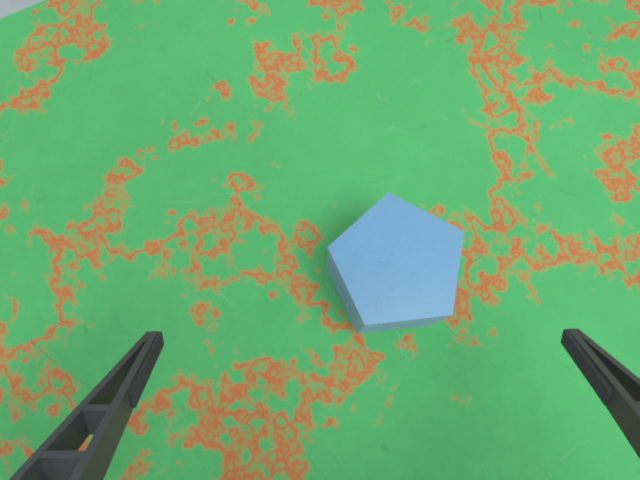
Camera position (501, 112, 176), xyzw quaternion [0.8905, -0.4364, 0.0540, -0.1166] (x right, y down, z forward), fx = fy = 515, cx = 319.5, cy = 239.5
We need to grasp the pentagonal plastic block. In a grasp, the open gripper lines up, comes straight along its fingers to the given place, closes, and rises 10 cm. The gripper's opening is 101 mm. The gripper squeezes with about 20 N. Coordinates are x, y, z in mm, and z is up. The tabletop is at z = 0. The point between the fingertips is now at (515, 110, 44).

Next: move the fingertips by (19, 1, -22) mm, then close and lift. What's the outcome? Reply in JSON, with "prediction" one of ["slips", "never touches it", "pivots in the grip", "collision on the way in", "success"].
{"prediction": "success"}

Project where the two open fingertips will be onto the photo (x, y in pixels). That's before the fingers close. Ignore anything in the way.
(223, 291) and (558, 289)

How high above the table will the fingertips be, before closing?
22 mm
